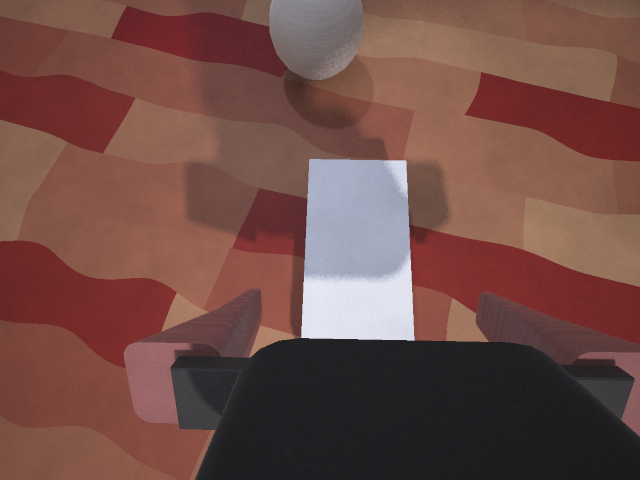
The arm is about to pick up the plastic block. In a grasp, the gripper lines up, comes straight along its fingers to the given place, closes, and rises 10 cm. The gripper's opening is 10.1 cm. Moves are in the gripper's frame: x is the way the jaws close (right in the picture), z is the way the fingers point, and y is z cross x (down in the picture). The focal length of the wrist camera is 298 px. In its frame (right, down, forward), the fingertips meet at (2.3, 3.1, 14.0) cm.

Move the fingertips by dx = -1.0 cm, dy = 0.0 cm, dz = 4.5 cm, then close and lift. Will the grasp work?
Yes.

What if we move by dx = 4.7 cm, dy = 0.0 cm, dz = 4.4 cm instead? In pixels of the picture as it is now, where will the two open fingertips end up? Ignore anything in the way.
(353, 271) and (521, 274)

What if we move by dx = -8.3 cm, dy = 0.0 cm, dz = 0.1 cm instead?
(92, 300) and (299, 303)

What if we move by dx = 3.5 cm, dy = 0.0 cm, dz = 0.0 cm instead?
(335, 305) and (554, 309)

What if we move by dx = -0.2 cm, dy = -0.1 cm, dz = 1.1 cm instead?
(261, 292) and (461, 295)
